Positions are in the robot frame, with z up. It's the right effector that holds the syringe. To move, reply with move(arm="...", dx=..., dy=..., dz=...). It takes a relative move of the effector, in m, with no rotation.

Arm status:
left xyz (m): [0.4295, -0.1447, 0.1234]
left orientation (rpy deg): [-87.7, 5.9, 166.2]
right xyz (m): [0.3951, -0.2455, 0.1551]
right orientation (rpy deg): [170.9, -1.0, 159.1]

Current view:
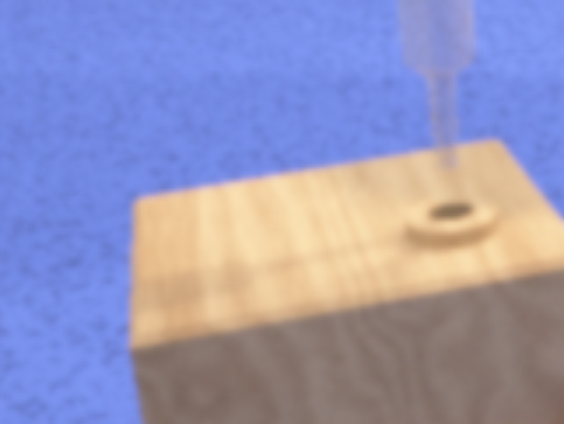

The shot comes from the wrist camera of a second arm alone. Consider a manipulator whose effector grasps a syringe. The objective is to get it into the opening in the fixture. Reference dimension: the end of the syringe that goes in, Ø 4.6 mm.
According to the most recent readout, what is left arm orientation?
[-87.7, 5.9, 166.2]

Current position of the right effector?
[0.3951, -0.2455, 0.1551]
